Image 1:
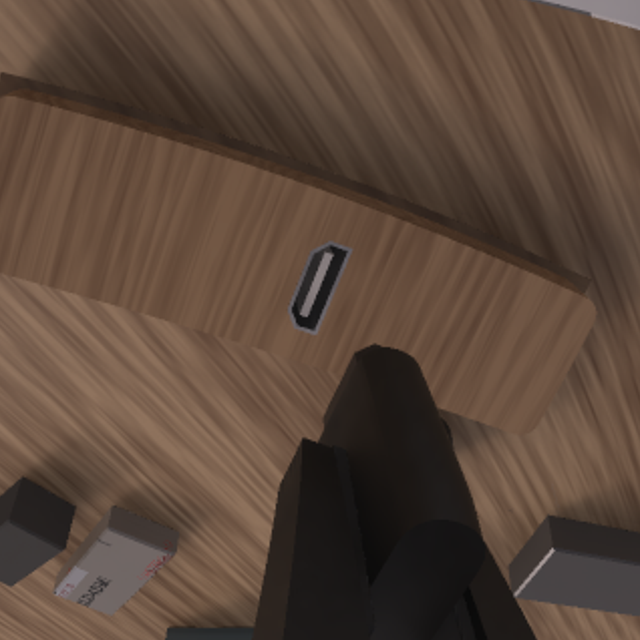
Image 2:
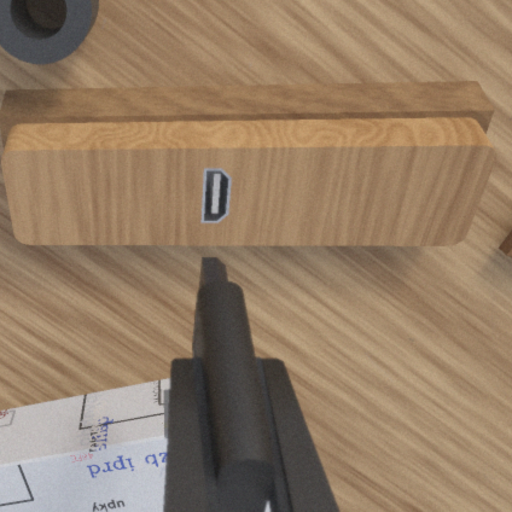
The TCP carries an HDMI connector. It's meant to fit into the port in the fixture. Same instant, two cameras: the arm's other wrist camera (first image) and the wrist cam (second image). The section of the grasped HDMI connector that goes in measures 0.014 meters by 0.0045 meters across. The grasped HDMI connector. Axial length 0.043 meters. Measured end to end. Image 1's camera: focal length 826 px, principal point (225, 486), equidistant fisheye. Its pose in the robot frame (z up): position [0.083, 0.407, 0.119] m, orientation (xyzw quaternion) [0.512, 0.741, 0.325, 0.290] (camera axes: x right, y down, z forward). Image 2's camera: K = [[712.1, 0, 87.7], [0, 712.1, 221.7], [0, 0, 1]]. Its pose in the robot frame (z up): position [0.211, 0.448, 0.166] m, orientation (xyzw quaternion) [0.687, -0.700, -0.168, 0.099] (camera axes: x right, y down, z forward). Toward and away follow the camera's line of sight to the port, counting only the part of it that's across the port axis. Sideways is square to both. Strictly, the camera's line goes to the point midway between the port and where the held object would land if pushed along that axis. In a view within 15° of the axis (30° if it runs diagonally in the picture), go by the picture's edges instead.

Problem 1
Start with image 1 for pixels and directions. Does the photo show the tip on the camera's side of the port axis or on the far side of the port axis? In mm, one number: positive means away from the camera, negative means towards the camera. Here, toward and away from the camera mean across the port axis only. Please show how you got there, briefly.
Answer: Image 1: tip at (354, 390), port at (316, 286)
Image 2: tip at (211, 283), port at (216, 196)
Let g be the gap along the axis, d the offset away from image 1's camera, and s the offset to the right in image 1
s ≈ 0.4 mm
In image 1 it looks 14.0 mm out along the axis: 0.35 g + 0.94 d = 14.0
In image 2 it looks 16.1 mm out along the axis: 0.63 g - 0.66 d + 0.41 s = 16.1
Solving: g = 29.4 mm, d = 3.9 mm
Final answer: 3.9
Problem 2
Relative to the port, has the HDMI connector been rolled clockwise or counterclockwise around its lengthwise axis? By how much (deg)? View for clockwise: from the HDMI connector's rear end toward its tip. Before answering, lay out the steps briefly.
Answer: Across its tip, its midline runs from (338, 384) to (370, 396)
Matched to the port, that would run from (337, 385) to (370, 396)
So it's rolled about 2° clockwise
Final answer: Clockwise, 2°
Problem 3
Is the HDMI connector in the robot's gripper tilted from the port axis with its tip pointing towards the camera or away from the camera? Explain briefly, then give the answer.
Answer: If it were straight, the HDMI connector would be seen about 28° from end-on
It's seen about 26° from end-on
Its rear end leans 28 - 26 = 2° towards the camera, so its tip points away from the camera
Final answer: Away
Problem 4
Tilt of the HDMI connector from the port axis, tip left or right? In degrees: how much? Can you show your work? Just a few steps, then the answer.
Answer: Tip at (354, 390)
30 mm back along its center line: (384, 527)
If it were straight, that would be at (398, 530)
The difference has a component of 12.2 px left
At about 10.39 px/mm, that's 12.2 / 10.39 = 1.2 mm
Its rear end leans asin(1.2 / 30) = 2° that way, so its tip points right
Final answer: Right, 2°
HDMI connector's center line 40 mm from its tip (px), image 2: (239, 480)
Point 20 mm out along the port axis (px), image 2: (222, 259)
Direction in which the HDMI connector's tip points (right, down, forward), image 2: [0.03, -0.65, 0.76]
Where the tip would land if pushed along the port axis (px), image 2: (203, 186)
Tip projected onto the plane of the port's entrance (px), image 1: (326, 308)
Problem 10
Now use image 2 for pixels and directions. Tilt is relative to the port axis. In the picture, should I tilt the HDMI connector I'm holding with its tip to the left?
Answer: No
